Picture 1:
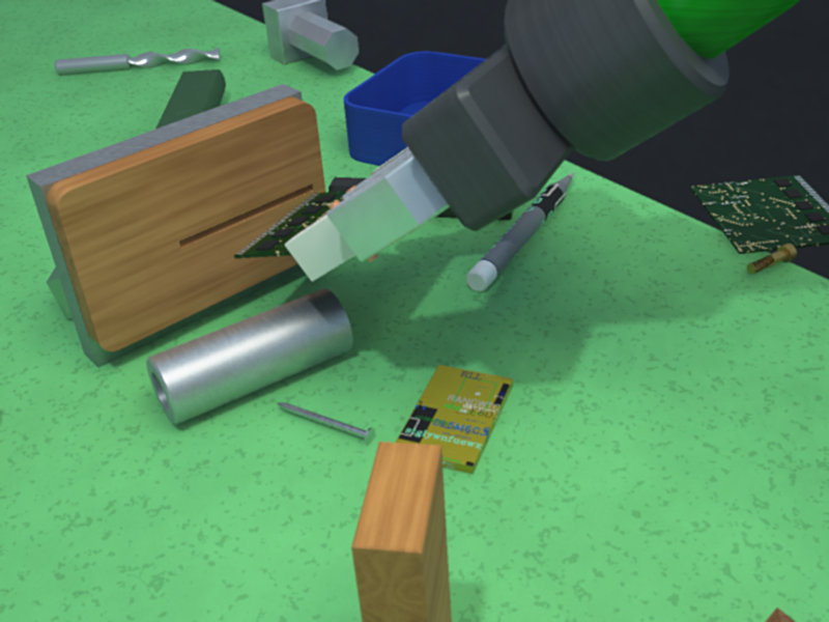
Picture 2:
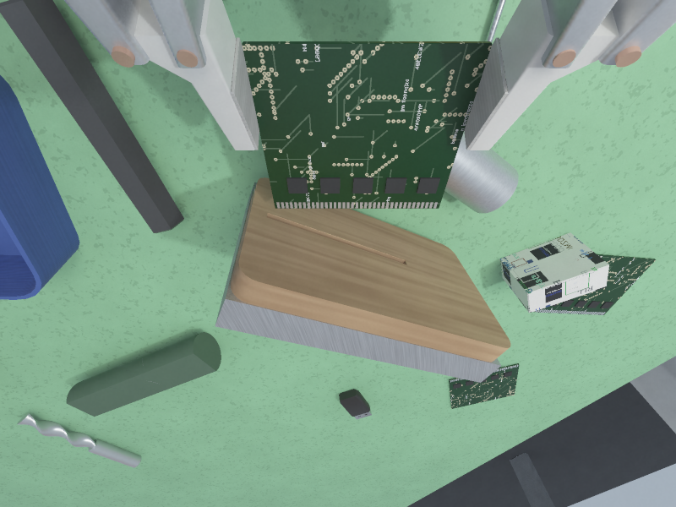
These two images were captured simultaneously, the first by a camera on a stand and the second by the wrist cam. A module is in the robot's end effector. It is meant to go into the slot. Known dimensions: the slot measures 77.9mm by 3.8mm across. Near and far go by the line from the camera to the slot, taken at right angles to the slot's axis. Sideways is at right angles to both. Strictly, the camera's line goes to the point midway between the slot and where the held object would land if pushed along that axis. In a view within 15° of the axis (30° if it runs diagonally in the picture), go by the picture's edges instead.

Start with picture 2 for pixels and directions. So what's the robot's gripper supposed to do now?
Tilt the module's rear end 19° to the right and 23° away from the viewer, pivoting on its leading end. Roll it 3° anticlockwise, as seen from its rear end. Shift the module 2 mm to the right and 3 mm away from the viewer. Then slide it straight in.
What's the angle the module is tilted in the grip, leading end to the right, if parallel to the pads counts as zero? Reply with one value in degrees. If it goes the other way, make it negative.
0
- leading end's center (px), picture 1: (276, 223)
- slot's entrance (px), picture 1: (249, 214)
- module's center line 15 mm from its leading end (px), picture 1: (302, 221)
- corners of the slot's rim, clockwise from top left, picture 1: (179, 241), (312, 184), (313, 190), (181, 248)
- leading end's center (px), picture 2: (356, 207)
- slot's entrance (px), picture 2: (342, 240)
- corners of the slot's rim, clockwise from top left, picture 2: (267, 213), (405, 260), (407, 264), (267, 217)
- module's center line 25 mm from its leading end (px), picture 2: (359, 161)
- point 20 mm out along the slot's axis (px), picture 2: (360, 208)
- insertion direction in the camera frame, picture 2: [-0.43, 0.74, 0.51]
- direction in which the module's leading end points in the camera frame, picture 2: [0.00, 0.64, 0.77]
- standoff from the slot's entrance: 20 mm
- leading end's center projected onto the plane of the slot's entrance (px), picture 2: (337, 241)
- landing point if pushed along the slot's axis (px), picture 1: (253, 209)
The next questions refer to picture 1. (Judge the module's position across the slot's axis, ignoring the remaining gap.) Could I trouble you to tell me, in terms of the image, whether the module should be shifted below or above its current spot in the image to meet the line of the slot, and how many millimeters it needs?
Below, 3 mm
